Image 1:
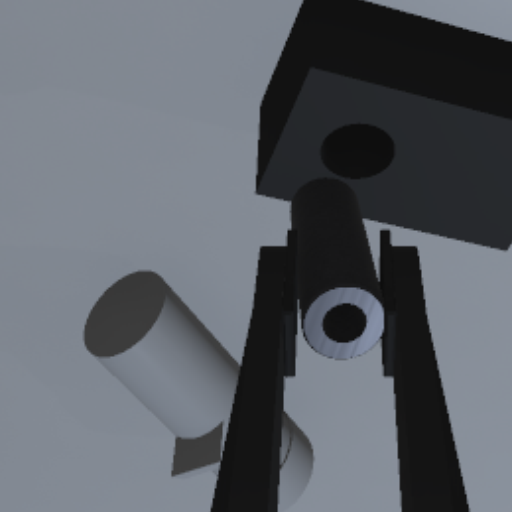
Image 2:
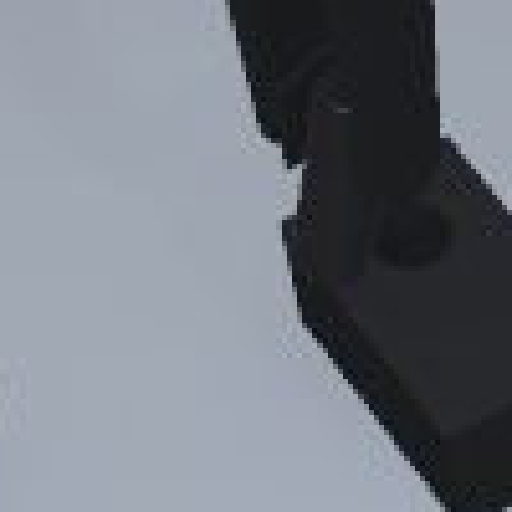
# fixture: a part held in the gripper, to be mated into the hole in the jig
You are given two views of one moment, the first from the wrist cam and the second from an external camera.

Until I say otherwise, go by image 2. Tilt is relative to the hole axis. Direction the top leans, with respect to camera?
Away from the camera.
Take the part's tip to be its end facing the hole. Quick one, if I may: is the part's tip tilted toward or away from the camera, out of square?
Toward
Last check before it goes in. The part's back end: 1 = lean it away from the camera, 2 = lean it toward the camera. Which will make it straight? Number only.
2
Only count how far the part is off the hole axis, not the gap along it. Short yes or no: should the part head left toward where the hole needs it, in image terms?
No
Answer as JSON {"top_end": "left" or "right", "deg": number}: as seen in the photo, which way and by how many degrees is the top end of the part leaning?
{"top_end": "right", "deg": 16.2}
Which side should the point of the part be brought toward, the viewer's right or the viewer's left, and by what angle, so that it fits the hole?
The viewer's right, 16.2°
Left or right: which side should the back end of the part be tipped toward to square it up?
Left
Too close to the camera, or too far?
Too close.
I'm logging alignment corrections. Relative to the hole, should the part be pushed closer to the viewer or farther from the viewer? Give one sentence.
It should be pushed farther from the viewer.
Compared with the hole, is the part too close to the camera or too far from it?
Too close
